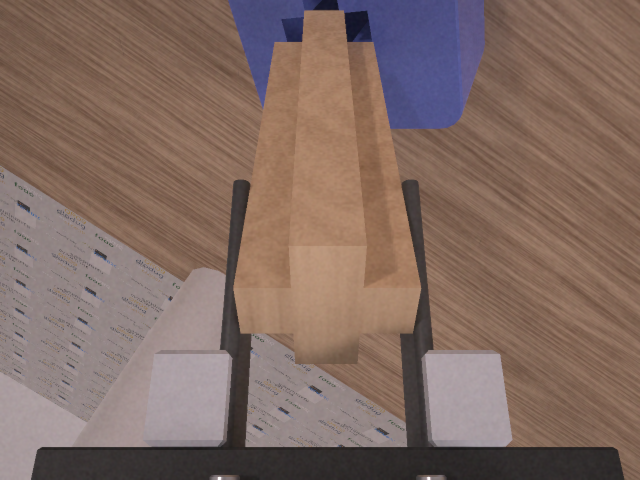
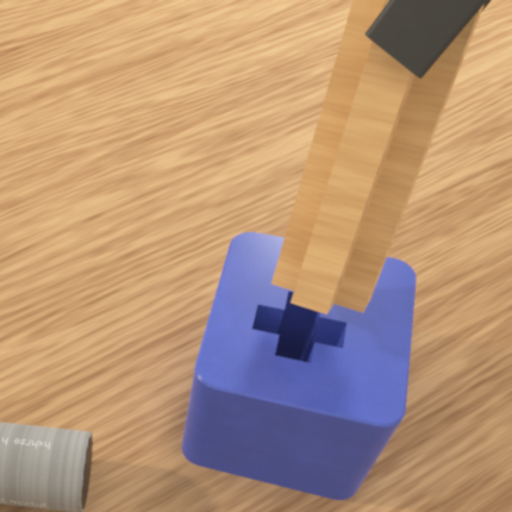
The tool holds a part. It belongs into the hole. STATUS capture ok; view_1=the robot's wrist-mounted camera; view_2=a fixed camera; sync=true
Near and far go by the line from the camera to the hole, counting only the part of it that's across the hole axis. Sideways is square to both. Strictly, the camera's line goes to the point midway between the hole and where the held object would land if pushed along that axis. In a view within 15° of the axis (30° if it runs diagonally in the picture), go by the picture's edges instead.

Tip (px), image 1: [323, 60]
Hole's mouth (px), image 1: [326, 33]
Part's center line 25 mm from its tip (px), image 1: [324, 92]
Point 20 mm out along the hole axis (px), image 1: [306, 56]
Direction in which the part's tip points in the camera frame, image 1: [0.00, -0.66, 0.75]
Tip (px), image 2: [320, 291]
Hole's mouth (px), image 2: [299, 325]
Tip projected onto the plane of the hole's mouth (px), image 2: [310, 320]
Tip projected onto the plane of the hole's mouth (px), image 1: [338, 41]

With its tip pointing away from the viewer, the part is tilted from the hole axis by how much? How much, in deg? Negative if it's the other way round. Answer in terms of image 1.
15.4

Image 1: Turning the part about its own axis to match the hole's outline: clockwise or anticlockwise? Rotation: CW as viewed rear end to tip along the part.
Anticlockwise

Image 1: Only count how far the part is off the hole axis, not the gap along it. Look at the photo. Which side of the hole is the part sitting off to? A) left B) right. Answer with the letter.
B

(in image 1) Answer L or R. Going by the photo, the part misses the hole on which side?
R

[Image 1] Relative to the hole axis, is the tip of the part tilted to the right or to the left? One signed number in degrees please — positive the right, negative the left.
-14.4

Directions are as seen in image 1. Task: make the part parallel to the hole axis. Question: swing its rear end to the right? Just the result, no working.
No

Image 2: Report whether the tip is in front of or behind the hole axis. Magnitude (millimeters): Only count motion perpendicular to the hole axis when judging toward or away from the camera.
4.4 mm behind
